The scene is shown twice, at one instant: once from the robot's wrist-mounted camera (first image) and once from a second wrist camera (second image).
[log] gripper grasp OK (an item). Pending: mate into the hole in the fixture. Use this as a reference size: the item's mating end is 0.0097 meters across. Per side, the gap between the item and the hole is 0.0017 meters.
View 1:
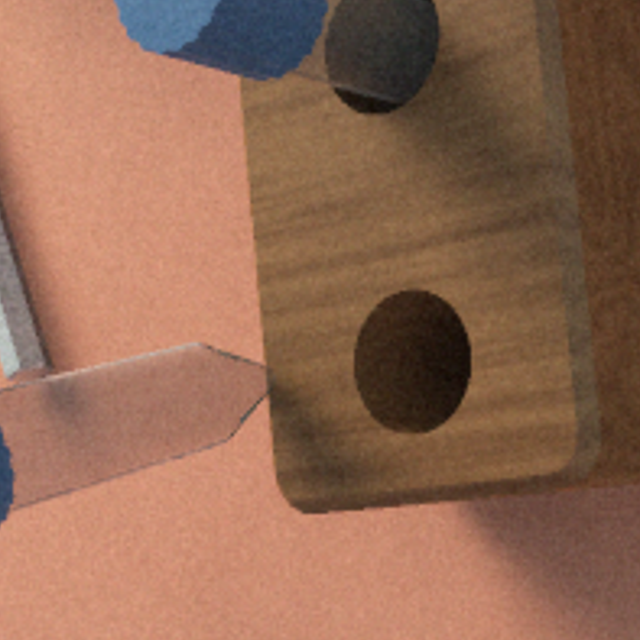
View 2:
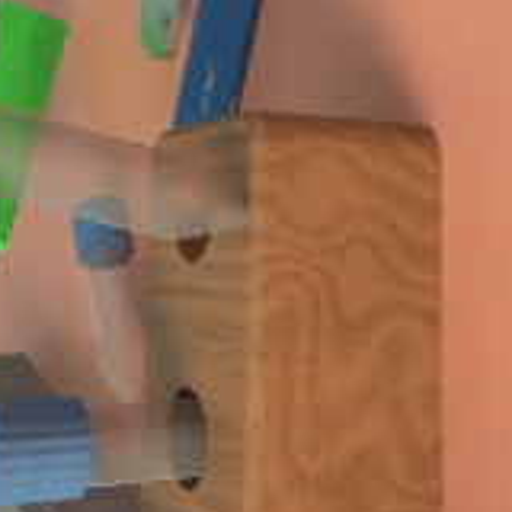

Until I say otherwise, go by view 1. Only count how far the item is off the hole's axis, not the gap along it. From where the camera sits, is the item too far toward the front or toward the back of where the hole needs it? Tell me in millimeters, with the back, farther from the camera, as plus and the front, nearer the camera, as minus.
+16.8 mm
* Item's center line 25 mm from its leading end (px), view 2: (48, 164)
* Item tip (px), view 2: (245, 216)
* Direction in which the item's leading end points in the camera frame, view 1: [0.58, -0.22, 0.79]
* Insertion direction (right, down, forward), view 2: [0.87, 0.08, 0.49]
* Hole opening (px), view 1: (411, 362)
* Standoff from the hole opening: 0.4 mm
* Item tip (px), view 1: (266, 377)
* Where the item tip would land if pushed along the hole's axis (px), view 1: (268, 377)

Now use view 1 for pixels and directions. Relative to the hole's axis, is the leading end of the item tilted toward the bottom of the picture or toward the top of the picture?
Up

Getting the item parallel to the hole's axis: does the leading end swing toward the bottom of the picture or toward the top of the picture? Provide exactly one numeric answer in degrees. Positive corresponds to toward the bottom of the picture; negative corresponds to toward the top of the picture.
+12
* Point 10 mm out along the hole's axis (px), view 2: (121, 211)
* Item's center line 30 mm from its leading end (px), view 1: (16, 447)
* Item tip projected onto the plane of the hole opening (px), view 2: (248, 216)
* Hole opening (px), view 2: (192, 213)
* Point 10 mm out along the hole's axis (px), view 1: (339, 359)

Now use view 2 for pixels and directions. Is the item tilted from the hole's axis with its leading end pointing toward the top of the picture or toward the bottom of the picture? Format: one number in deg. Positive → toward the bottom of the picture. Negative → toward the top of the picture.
+12

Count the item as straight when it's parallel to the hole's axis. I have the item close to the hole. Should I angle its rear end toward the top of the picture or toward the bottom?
Bottom
